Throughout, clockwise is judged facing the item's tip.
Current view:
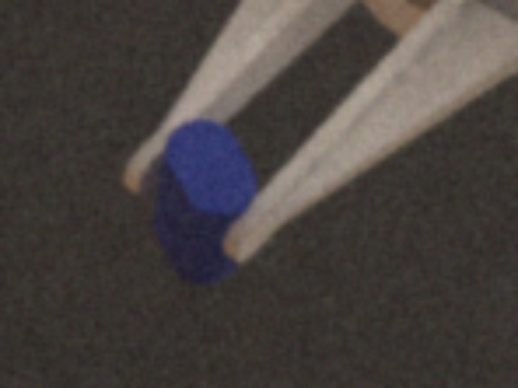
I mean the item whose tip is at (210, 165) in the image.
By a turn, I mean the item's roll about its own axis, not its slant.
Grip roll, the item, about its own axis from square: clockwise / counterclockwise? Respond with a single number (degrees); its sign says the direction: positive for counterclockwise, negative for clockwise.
-23
